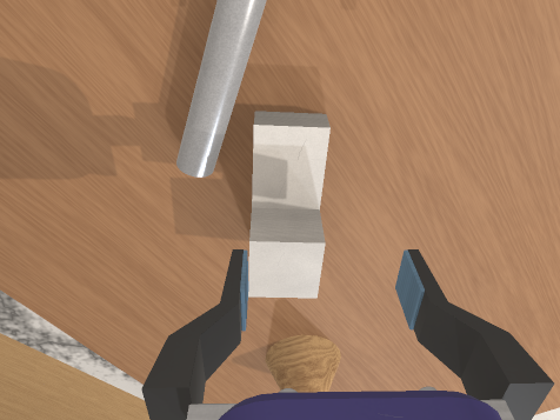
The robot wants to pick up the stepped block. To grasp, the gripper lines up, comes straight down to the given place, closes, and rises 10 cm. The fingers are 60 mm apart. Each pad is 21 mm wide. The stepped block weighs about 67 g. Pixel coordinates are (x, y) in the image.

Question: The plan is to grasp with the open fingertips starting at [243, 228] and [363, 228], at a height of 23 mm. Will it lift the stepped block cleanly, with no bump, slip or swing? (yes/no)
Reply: yes
